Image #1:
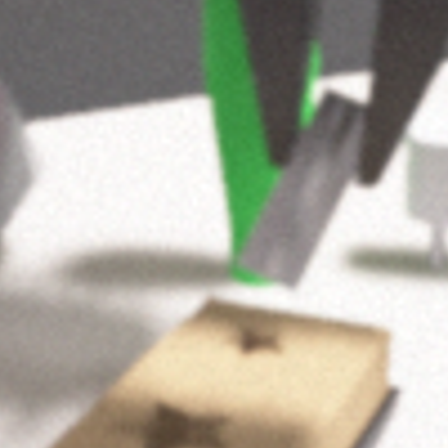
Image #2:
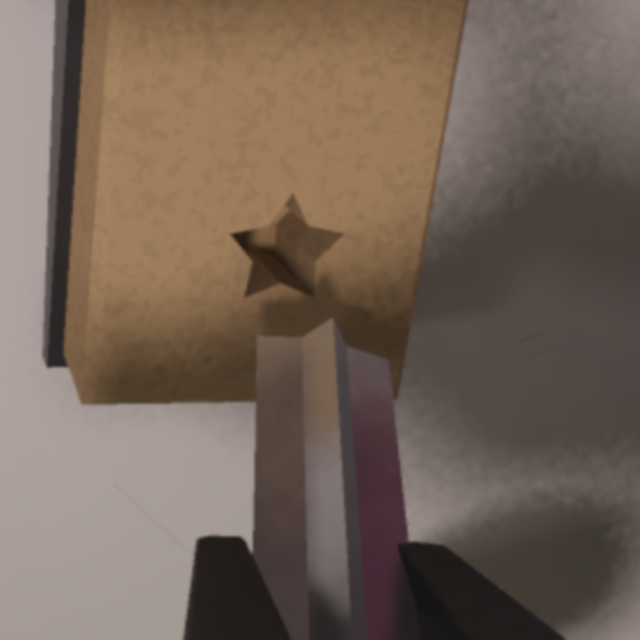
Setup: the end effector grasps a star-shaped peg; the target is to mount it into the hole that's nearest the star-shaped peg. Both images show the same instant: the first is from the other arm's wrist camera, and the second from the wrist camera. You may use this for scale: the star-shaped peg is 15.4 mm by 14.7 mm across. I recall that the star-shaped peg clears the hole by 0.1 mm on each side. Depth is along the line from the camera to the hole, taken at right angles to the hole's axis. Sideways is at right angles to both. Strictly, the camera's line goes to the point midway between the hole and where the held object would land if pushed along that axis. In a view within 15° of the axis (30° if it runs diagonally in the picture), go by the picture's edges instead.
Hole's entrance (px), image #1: [254, 343]
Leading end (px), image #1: [267, 279]
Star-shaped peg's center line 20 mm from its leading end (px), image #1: [308, 199]
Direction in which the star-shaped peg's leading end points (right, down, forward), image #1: [-0.45, 0.89, 0.05]
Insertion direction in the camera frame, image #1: [-0.05, 0.93, 0.36]
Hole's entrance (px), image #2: [285, 251]
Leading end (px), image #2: [317, 360]
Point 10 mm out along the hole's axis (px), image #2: [317, 283]
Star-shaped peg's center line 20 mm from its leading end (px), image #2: [323, 506]
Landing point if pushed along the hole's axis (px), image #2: [281, 318]
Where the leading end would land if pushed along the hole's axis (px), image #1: [265, 327]
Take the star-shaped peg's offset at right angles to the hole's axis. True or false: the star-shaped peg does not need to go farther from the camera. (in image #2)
True
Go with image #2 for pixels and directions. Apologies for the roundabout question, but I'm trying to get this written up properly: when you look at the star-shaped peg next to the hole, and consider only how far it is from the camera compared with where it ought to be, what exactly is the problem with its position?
It's too far from the camera
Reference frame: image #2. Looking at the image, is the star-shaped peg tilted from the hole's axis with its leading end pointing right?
Yes
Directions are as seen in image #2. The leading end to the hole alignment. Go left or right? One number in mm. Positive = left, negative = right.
-6
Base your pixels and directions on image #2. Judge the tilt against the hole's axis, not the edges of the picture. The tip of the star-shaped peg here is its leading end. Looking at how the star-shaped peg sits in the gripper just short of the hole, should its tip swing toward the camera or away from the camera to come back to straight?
Its tip should swing 4° away from the camera.
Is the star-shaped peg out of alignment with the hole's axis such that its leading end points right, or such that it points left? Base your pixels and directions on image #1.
Left
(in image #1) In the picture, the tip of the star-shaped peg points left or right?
left
